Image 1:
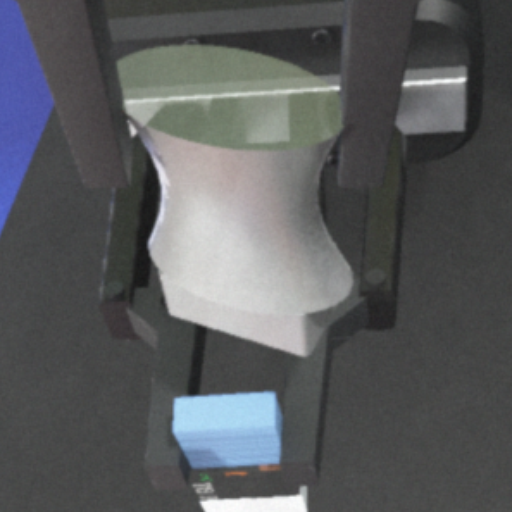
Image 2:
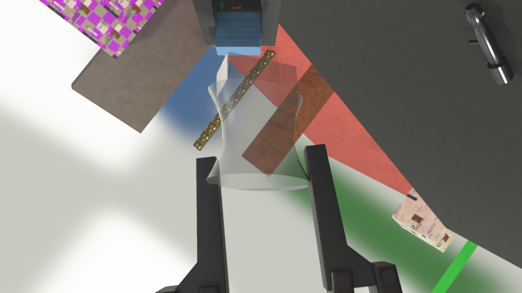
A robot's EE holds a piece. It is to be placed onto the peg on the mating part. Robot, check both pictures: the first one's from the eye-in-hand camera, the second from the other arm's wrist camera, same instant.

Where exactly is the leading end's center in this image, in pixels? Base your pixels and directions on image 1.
[255, 304]
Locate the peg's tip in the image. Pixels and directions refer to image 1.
[224, 411]
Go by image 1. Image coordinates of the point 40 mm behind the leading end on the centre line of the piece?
[230, 141]
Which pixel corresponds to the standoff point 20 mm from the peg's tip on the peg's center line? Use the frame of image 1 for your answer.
[204, 363]
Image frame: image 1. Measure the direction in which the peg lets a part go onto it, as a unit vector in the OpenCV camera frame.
[0.10, 0.42, 0.90]
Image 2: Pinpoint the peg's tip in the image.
[238, 51]
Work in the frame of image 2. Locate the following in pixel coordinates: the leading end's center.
[256, 70]
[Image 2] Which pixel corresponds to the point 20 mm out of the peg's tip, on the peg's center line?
[237, 90]
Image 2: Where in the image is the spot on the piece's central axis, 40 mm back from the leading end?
[260, 159]
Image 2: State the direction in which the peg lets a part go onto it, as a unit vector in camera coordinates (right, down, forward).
[0.01, -0.97, 0.23]
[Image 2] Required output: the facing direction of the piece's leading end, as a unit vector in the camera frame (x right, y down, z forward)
[-0.04, -0.93, 0.37]
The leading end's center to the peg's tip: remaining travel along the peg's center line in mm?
17 mm
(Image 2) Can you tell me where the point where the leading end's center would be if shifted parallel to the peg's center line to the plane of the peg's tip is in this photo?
[256, 34]
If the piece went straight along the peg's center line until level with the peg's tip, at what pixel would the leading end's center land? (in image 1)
[268, 349]
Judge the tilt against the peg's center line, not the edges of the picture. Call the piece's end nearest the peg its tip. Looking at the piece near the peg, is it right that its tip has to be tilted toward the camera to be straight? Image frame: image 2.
Yes
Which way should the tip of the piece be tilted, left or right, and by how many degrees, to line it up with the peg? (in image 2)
Right, 2 degrees
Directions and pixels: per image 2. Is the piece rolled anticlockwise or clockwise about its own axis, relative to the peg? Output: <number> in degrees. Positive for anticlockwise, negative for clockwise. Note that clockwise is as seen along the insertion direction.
-24
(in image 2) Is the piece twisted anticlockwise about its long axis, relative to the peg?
no
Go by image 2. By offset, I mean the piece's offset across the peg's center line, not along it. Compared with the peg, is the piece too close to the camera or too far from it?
Too close
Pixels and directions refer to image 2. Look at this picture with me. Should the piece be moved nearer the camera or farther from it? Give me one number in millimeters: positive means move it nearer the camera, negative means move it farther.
-15 mm
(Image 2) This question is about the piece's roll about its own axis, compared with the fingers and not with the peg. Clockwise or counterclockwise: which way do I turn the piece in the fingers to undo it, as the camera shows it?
counterclockwise
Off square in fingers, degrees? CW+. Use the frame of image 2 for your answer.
+25°
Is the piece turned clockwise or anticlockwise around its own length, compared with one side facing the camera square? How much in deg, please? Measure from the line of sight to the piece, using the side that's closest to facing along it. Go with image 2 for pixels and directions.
clockwise, 23 degrees
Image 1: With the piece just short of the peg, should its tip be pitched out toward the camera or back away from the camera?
Back away from the camera
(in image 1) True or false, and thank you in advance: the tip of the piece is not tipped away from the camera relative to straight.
True
